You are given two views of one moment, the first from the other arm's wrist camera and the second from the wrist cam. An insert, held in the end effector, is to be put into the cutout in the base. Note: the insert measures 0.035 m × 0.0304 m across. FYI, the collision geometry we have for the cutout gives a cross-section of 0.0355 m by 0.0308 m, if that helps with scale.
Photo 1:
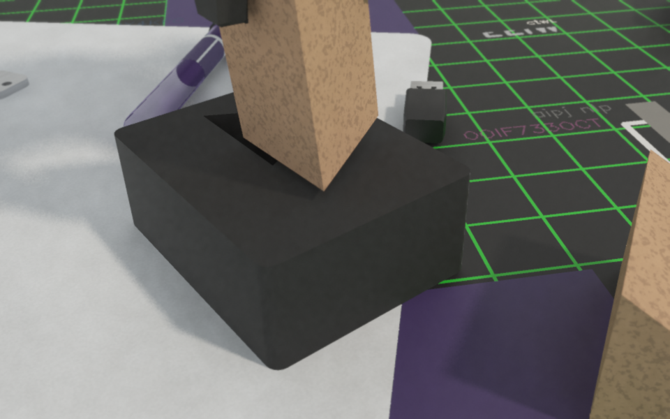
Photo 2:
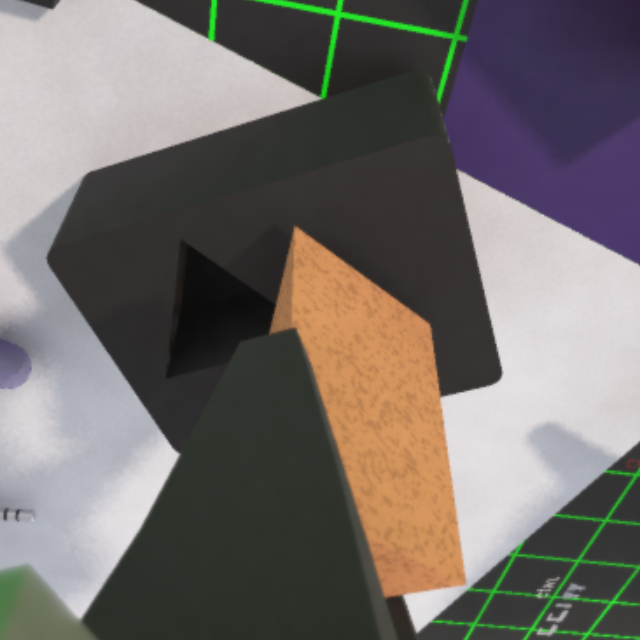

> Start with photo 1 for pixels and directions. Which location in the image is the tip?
(315, 145)
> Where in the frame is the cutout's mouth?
(268, 127)
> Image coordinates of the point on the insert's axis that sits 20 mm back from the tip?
(303, 70)
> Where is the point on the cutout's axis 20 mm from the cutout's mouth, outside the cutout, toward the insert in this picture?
(262, 56)
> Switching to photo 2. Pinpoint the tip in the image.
(329, 308)
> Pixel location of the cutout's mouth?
(224, 322)
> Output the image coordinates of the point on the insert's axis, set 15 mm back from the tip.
(330, 365)
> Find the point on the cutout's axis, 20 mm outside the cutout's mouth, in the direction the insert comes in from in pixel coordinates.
(214, 390)
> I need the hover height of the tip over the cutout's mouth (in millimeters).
3.8
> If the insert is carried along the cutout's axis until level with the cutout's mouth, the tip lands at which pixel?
(329, 296)
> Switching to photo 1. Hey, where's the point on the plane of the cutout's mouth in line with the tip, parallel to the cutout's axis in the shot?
(315, 159)
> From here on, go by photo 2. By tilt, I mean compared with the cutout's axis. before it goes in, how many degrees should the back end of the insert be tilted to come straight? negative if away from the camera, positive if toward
+6°
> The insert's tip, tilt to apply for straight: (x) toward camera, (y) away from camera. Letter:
y
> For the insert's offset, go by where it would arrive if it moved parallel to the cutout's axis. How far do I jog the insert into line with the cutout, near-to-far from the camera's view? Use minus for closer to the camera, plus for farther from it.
+8.4 mm
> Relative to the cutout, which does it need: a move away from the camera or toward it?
away
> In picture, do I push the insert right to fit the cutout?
No
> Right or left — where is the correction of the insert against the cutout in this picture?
Left
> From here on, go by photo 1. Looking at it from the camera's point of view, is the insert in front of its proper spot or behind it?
front
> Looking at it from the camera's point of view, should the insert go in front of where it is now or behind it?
behind
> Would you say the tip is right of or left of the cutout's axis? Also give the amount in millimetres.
11.5 mm right
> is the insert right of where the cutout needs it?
yes
